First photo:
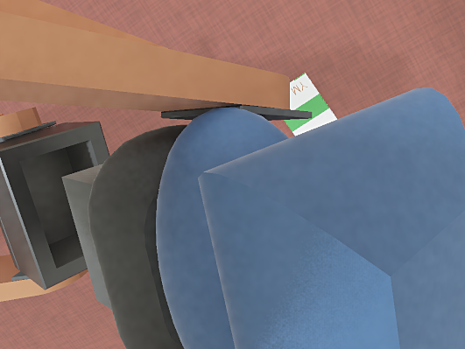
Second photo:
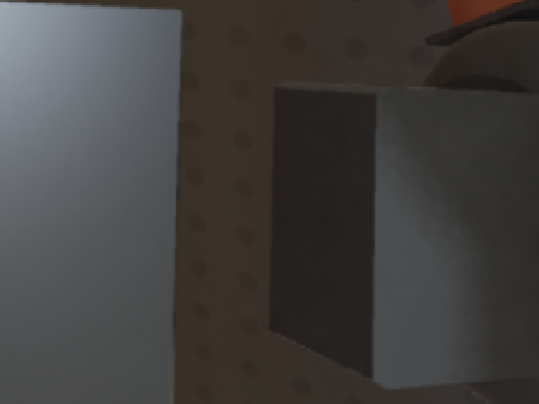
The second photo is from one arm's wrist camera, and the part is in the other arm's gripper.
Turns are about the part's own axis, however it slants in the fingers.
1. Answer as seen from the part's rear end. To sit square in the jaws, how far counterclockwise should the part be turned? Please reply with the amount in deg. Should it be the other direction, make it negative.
-16
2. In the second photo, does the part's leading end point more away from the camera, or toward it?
Toward
